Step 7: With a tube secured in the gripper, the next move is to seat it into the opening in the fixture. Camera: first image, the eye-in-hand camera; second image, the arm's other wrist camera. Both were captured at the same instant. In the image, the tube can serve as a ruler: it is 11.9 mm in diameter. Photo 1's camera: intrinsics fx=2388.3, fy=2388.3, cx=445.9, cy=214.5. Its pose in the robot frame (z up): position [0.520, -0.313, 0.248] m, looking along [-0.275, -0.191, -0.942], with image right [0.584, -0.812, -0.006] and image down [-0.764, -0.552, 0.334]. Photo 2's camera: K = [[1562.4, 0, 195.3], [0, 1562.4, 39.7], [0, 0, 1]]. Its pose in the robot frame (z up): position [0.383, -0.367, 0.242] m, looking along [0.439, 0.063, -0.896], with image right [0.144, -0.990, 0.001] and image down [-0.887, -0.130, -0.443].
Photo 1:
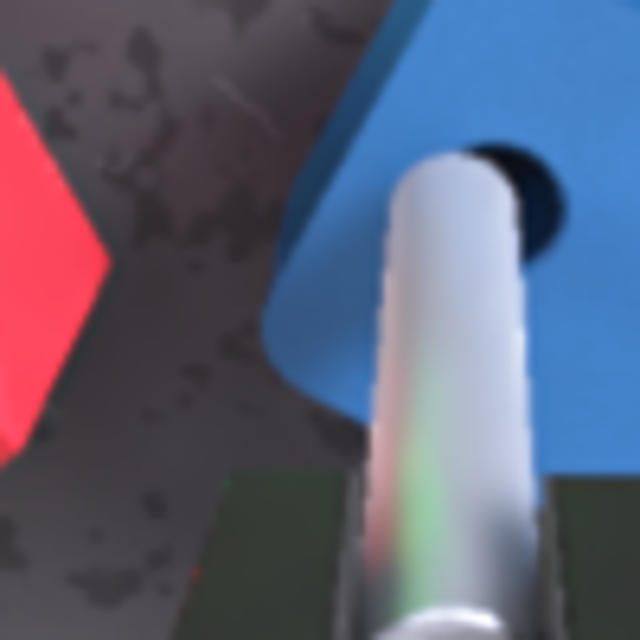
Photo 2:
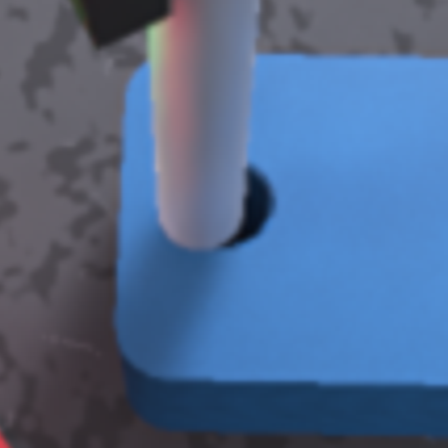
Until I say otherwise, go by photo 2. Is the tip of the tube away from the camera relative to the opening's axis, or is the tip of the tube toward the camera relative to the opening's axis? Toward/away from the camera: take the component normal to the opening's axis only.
Toward
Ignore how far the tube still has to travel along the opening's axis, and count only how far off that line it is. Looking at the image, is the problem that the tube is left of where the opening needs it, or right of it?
It's left of it.
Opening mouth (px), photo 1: (495, 211)
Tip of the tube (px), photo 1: (453, 213)
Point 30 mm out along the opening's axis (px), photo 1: (500, 330)
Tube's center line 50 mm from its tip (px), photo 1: (450, 435)
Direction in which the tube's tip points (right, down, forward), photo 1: [0.01, -0.33, 0.94]
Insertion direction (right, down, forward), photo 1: [0.01, -0.33, 0.94]
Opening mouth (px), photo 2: (226, 202)
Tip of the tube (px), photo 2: (200, 209)
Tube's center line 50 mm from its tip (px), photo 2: (202, 55)
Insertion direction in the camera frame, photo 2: [0.00, 0.44, 0.90]
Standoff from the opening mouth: 1.5 mm
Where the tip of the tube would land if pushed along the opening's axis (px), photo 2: (200, 213)
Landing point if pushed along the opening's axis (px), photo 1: (453, 208)
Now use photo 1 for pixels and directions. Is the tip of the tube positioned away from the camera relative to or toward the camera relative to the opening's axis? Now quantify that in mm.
Toward, 0.3 mm
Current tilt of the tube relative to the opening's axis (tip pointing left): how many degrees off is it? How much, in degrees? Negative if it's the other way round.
0
